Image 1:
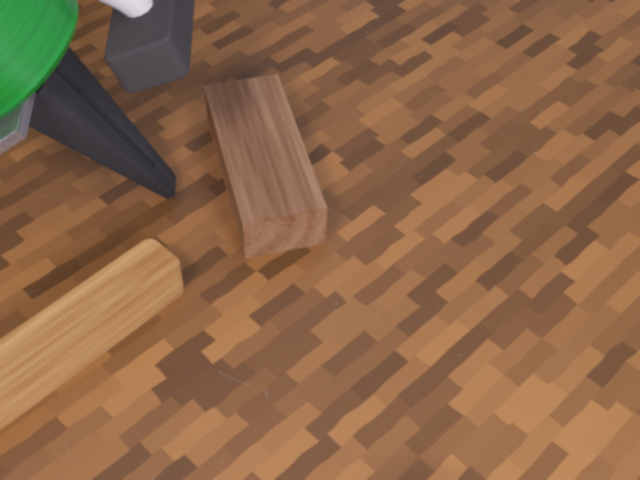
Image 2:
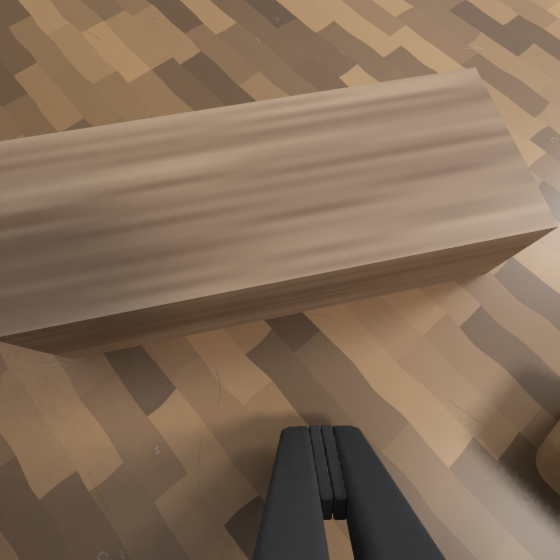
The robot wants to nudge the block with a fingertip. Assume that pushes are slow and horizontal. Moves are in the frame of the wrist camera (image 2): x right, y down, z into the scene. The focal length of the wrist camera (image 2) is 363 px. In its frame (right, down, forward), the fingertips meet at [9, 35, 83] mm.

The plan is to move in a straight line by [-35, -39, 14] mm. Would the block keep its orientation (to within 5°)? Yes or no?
No

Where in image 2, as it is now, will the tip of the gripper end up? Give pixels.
[183, 264]

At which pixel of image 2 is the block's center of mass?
[270, 215]

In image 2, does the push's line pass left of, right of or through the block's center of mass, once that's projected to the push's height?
Left of it

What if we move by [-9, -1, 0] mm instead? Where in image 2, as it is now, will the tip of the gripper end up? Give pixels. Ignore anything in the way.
[279, 430]
